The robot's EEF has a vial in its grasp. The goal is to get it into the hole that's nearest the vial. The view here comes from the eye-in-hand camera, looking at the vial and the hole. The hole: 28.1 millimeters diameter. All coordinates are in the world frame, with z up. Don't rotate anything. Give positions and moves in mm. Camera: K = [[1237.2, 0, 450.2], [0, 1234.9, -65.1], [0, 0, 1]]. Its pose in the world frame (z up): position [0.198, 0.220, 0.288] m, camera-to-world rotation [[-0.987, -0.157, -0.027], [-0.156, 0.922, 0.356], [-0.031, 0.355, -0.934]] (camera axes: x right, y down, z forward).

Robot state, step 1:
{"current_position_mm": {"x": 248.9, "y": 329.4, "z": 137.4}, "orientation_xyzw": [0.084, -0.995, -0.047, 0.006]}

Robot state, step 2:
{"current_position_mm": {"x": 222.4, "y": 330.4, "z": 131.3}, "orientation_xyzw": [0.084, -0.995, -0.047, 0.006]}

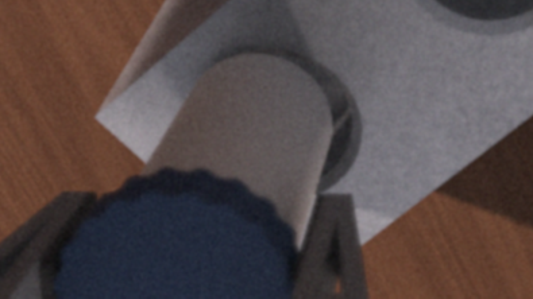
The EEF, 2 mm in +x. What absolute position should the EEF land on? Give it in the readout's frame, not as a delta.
{"x": 224.4, "y": 330.4, "z": 131.3}

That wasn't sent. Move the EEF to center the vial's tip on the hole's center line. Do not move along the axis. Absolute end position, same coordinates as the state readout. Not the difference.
{"x": 219.6, "y": 332.7, "z": 131.3}

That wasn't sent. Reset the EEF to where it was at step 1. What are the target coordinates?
{"x": 248.9, "y": 329.4, "z": 137.4}
